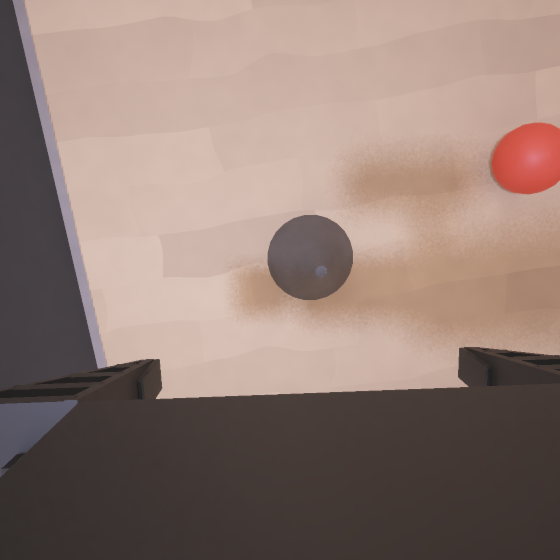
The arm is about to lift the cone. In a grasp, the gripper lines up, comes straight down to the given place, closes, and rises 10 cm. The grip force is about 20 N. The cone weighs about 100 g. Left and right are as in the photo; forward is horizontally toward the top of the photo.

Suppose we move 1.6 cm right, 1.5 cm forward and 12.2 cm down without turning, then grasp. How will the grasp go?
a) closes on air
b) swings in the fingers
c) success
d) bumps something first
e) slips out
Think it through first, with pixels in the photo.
Open fingertips: (239, 277) and (399, 271)
Their height above the table: 7.1 cm
Way in: clear.
The fingers overlap it by 0.7 cm from their tips.
Width at the pads: 1.2 cm
Once gripped, the pads press on it about 20° from head-on.
Weight: about 100 g
Center of mass: (312, 261), 0.2 cm horizontally from the middle of where it's gripped
The pads can hold that.
Answer: c

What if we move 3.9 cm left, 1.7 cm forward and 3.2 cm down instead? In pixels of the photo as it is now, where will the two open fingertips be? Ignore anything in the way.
(86, 304) and (333, 295)

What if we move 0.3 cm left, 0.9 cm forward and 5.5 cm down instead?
(186, 310) and (400, 302)

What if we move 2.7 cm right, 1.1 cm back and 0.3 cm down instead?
(241, 399) and (526, 388)

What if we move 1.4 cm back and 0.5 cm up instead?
(159, 417) and (461, 405)

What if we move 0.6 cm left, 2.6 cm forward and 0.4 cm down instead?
(145, 297) and (441, 287)

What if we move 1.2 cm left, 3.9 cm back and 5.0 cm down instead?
(170, 409) and (380, 401)

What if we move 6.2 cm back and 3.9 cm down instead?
(191, 466) and (410, 457)
